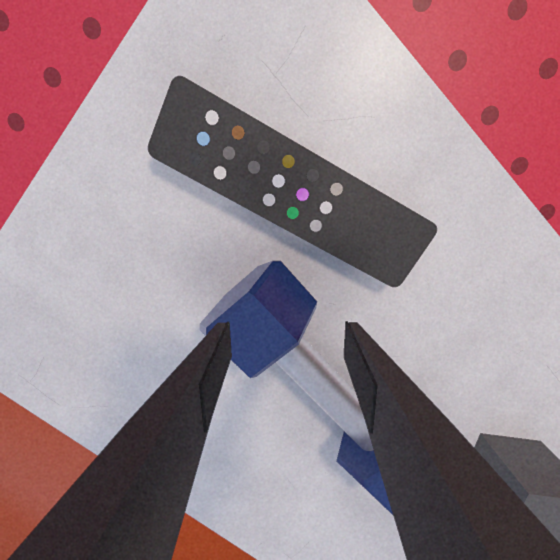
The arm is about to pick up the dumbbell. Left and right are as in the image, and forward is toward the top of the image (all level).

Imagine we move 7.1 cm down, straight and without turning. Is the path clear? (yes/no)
no
